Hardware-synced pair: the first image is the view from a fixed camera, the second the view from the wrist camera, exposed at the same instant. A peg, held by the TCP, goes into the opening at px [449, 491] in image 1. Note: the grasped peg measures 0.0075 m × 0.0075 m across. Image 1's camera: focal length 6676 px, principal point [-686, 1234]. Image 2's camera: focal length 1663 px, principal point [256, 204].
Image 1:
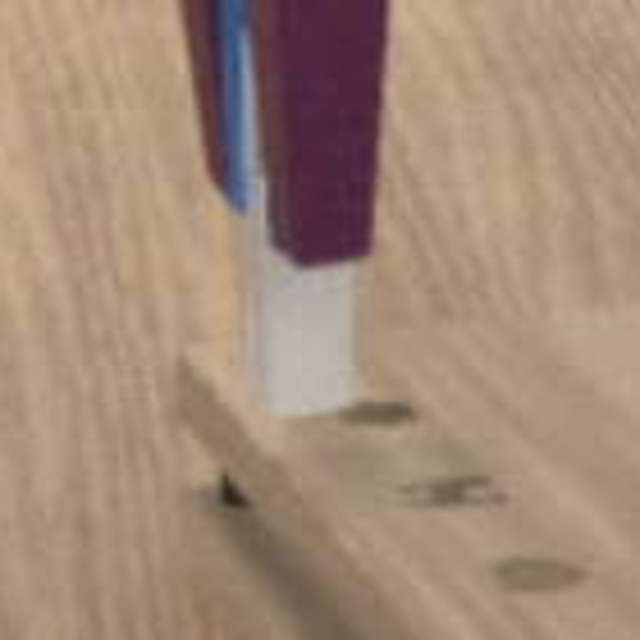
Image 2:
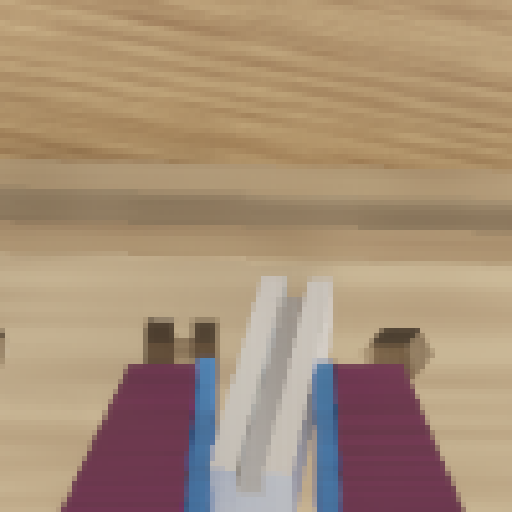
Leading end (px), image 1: [299, 395]
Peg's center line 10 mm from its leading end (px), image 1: [299, 294]
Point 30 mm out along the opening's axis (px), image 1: [454, 159]
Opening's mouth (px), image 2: [182, 349]
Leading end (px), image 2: [297, 307]
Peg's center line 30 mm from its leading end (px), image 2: [256, 477]
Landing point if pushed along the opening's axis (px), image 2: [294, 275]
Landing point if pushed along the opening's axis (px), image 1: [299, 462]
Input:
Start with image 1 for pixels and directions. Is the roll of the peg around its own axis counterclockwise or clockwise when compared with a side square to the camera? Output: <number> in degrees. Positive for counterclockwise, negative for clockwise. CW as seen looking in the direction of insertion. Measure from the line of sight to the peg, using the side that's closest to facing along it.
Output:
17
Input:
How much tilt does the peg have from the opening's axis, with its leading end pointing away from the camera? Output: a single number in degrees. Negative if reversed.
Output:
10
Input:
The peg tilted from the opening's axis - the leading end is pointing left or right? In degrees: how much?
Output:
0°
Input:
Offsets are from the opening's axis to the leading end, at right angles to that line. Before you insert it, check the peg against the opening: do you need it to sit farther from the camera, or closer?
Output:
Closer
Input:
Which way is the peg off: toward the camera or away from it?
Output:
Away from the camera, 9.0 mm.
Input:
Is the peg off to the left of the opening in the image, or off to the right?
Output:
It's off to the left.
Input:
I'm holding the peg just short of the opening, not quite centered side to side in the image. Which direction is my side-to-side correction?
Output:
Rightward.
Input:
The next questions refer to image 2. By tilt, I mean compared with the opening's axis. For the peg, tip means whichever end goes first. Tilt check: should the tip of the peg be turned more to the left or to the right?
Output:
left
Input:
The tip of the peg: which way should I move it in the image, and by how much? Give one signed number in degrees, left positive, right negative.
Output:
10°
